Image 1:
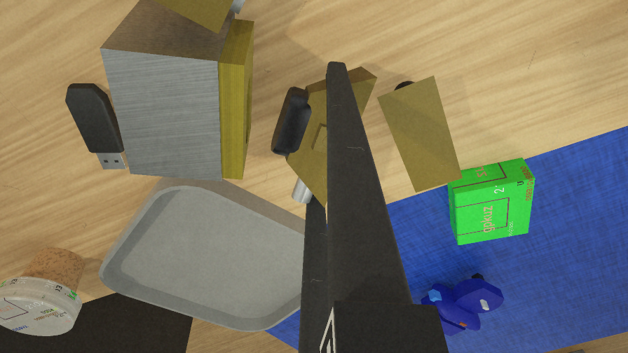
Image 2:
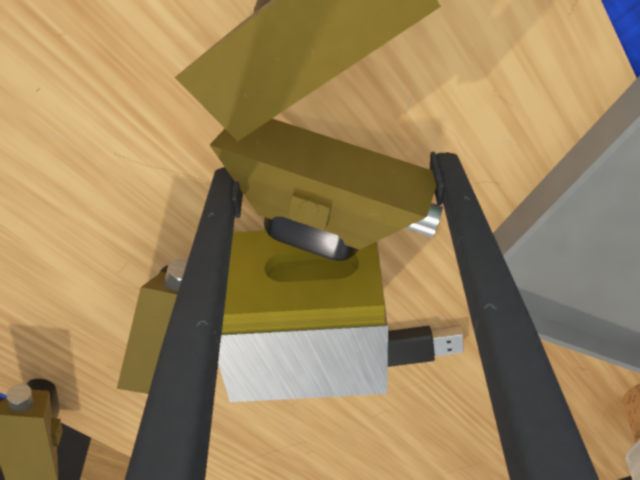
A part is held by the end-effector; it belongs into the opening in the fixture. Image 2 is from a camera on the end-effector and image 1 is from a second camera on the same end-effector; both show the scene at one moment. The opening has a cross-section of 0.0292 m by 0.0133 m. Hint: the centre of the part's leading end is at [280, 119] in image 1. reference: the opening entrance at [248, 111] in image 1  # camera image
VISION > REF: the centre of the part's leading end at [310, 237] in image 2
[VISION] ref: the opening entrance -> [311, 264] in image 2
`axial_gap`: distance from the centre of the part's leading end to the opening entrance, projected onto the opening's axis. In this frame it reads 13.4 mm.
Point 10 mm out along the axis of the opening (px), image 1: [272, 114]
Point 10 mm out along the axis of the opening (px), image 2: [309, 241]
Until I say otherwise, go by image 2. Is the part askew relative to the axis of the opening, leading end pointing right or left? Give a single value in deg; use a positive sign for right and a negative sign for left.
-14
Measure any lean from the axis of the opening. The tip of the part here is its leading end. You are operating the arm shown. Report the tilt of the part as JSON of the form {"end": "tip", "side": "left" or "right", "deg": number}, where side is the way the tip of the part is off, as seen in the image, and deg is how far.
{"end": "tip", "side": "left", "deg": 14}
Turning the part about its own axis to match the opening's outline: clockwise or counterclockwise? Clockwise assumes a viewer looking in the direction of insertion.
Counterclockwise
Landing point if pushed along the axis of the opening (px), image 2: [313, 270]
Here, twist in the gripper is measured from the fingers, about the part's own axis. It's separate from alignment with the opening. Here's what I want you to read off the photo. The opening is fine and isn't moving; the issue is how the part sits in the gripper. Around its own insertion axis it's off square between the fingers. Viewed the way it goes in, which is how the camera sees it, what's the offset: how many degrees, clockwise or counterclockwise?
18 degrees clockwise
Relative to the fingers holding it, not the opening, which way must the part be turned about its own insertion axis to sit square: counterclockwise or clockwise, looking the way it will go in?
Counterclockwise
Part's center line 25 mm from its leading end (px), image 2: [326, 167]
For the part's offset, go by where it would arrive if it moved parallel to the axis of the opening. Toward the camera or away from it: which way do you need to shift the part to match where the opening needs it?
Away
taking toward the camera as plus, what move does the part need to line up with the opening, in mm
-2.3 mm
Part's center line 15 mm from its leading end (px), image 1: [315, 129]
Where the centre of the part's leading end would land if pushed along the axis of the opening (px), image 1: [247, 116]
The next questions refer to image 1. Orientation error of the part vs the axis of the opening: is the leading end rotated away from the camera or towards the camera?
Towards
